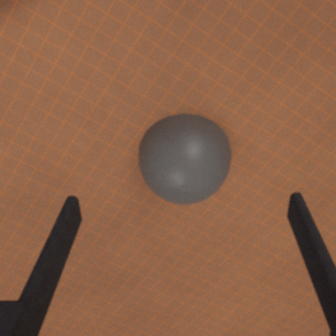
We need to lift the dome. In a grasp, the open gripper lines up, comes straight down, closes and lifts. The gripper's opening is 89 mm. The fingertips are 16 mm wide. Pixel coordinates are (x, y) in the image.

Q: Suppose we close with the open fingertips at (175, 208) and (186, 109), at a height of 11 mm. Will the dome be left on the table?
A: No.
